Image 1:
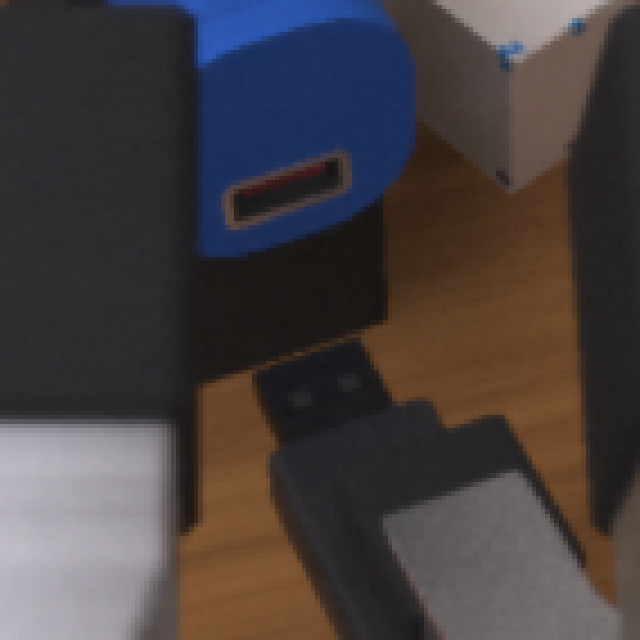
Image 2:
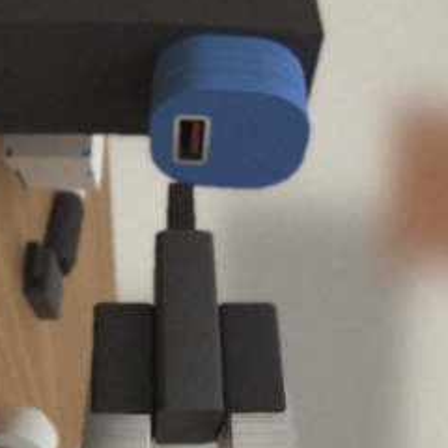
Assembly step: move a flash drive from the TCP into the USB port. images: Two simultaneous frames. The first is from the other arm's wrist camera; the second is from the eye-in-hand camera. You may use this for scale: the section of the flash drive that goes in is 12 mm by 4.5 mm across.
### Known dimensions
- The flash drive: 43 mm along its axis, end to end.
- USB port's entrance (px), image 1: (287, 190)
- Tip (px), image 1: (306, 366)
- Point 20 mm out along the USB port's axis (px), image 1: (356, 323)
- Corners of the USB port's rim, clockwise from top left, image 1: (231, 192), (340, 156), (342, 187), (235, 223)
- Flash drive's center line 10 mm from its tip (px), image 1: (342, 435)
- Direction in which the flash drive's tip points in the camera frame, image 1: [-0.34, -0.62, 0.71]
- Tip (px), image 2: (179, 202)
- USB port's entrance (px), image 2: (191, 140)
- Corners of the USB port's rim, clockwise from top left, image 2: (179, 118), (205, 119), (201, 161), (177, 159)
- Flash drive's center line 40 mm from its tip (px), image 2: (186, 412)
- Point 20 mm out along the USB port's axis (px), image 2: (189, 216)
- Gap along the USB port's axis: 21.6 mm
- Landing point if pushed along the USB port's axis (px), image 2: (182, 118)
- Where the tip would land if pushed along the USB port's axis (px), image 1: (234, 220)

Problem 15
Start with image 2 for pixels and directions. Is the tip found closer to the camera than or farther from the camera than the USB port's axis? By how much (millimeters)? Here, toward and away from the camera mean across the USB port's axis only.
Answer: Closer, 6.5 mm

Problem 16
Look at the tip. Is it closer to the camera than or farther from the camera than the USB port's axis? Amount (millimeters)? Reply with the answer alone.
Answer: Closer, 6.5 mm

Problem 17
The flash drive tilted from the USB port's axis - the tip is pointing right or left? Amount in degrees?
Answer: Left, 3.8°

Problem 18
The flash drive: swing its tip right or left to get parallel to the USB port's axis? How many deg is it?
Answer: Right, 3.8°
